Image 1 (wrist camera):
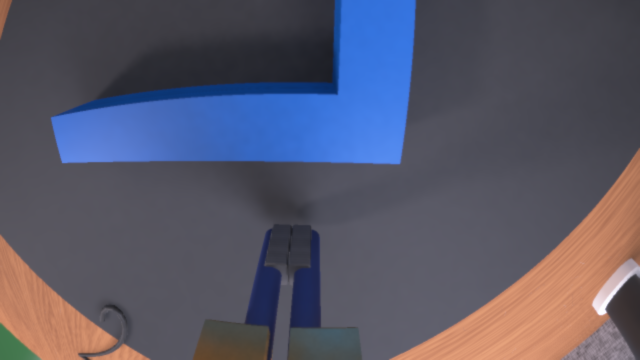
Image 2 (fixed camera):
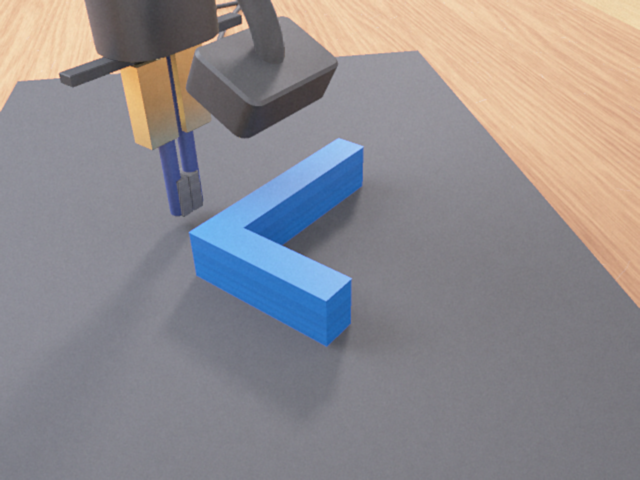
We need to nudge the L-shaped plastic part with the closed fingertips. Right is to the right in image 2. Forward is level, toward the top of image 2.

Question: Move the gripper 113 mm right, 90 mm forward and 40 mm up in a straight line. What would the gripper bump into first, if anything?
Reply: Nothing
